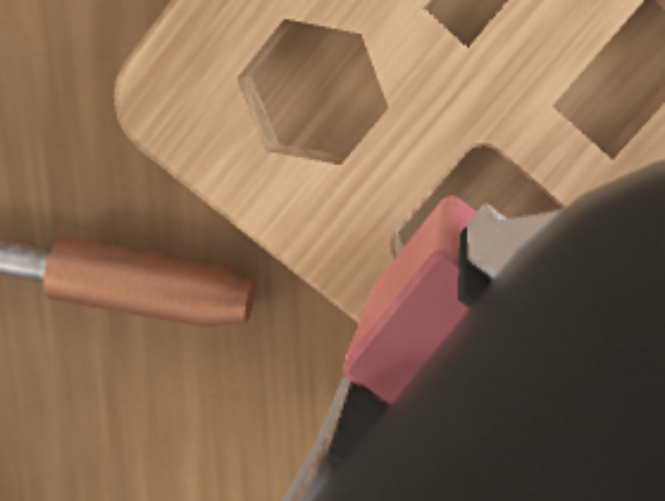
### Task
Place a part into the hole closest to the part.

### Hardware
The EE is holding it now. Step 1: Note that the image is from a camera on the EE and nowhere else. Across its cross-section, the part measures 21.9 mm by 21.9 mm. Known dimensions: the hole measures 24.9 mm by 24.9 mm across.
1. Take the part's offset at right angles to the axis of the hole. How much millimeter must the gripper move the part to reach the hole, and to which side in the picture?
4.5 mm to the right
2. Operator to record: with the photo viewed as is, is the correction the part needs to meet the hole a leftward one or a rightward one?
Rightward
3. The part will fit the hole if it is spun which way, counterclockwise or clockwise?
clockwise
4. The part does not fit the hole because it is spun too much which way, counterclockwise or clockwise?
counterclockwise
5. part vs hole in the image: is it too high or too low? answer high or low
low
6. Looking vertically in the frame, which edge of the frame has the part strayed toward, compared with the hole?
The bottom edge
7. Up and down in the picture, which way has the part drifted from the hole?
Down
